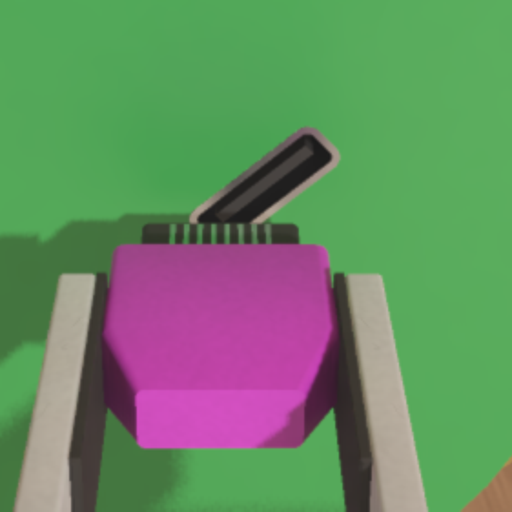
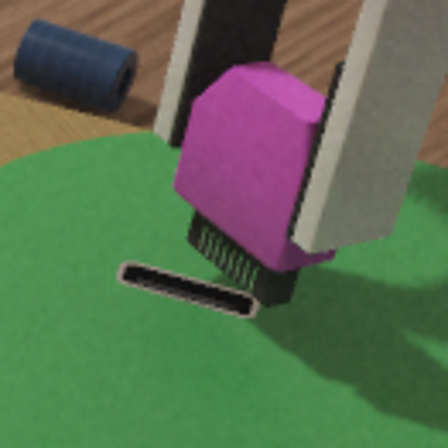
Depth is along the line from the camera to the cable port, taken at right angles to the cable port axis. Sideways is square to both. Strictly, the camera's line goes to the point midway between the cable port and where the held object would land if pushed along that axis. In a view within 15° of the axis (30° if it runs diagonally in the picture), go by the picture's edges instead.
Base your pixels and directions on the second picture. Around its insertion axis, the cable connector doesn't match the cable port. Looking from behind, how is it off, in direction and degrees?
Clockwise by 42°
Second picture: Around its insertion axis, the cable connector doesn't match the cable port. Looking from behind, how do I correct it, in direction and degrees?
Counter-clockwise by 42°
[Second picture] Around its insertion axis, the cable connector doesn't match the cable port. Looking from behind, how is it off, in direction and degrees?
Clockwise by 42°
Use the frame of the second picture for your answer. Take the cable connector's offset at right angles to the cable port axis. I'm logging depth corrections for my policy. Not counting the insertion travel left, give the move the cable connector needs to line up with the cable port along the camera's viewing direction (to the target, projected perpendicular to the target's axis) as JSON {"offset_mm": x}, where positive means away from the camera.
{"offset_mm": 1.1}
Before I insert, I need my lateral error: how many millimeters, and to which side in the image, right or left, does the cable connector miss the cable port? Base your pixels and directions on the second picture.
5.0 mm, right
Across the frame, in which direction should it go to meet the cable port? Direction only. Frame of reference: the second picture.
left
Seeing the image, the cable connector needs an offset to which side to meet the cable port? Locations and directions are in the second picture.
The left
